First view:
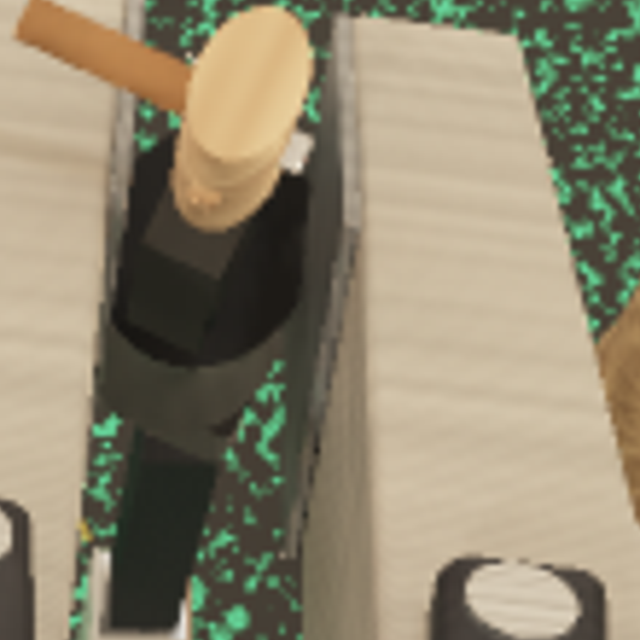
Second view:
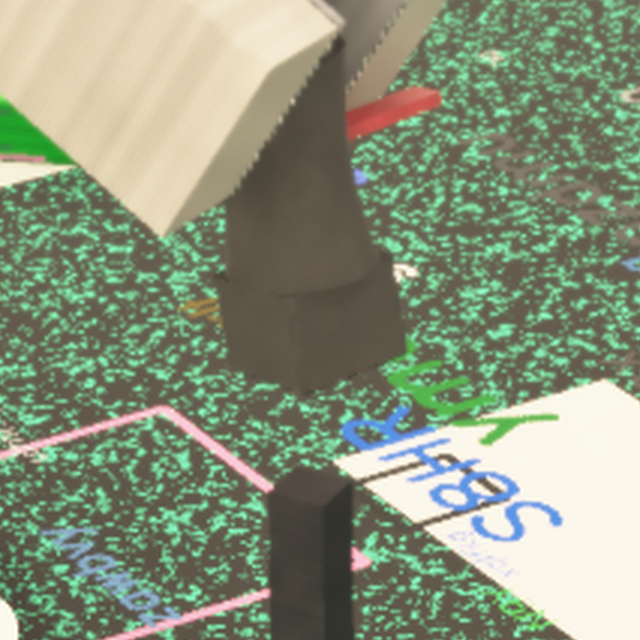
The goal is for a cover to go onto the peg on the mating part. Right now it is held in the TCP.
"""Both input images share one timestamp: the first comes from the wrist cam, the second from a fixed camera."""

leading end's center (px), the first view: [178, 351]
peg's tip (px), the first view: [180, 424]
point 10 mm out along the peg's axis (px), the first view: [193, 365]
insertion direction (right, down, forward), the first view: [-0.10, 0.57, 0.82]
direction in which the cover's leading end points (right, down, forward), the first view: [-0.08, 0.41, 0.91]
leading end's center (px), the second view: [318, 362]
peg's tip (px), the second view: [310, 486]
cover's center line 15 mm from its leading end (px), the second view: [289, 193]
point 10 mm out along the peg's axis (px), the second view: [308, 380]
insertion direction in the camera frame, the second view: [0.08, 0.90, 0.44]
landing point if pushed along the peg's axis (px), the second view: [320, 481]
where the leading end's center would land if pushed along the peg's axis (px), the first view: [164, 418]
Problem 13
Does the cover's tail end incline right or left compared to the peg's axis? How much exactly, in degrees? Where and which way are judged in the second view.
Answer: left, 8 deg
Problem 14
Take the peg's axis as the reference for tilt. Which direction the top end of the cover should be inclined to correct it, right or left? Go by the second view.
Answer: It should be inclined to the right.
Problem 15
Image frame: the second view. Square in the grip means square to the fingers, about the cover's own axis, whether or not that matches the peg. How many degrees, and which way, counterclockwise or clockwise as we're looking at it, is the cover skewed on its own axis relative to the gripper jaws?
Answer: 19 degrees clockwise
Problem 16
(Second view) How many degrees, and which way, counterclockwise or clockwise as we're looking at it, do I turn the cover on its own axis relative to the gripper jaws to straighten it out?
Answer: 19 degrees counterclockwise
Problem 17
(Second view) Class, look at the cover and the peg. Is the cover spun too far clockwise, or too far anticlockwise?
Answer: clockwise
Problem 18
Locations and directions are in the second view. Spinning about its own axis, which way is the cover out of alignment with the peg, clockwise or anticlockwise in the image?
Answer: It's out clockwise.
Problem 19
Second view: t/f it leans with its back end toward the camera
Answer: false
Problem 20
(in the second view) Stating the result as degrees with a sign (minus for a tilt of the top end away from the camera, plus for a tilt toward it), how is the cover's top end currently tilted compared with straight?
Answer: -6°
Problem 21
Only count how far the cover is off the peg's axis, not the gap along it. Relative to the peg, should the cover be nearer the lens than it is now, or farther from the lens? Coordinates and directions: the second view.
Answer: Nearer
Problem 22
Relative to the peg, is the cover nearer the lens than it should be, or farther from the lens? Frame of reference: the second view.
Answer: Farther
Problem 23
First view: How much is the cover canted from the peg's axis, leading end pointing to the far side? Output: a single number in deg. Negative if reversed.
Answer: +10
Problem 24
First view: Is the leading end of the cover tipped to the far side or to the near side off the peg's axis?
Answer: far side
